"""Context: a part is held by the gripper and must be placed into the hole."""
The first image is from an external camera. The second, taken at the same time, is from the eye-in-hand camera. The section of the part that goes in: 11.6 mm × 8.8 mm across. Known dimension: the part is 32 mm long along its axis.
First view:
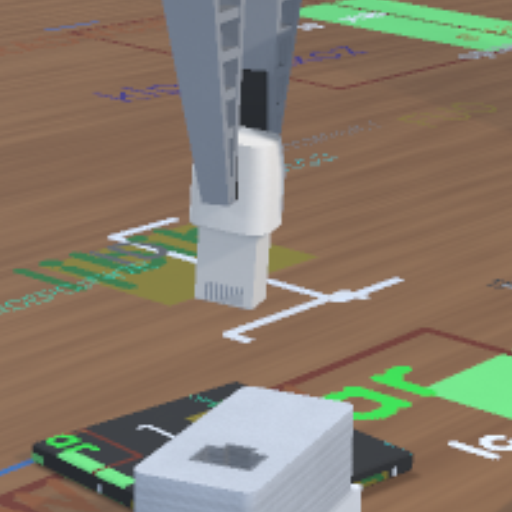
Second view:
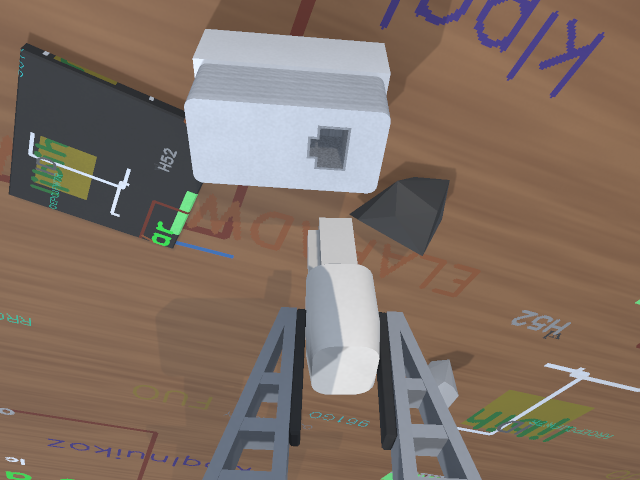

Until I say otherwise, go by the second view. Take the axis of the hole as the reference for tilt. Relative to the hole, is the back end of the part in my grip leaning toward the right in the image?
Yes
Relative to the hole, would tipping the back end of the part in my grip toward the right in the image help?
No
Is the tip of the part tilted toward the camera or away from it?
away
